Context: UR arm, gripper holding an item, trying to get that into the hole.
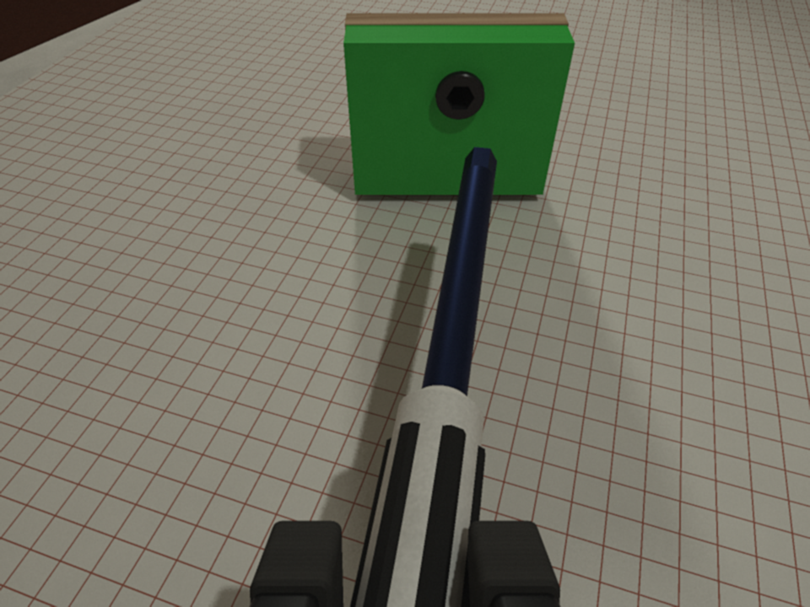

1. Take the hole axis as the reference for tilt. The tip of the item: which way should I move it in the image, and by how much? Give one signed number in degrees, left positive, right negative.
10°
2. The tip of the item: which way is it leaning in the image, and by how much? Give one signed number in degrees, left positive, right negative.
-10°
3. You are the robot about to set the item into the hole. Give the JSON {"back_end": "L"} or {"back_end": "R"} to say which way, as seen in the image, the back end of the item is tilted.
{"back_end": "L"}
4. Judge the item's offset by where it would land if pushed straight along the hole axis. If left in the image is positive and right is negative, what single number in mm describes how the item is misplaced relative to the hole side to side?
-4 mm
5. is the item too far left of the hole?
no
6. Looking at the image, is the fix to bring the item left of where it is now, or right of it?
The fix is to bring it left.
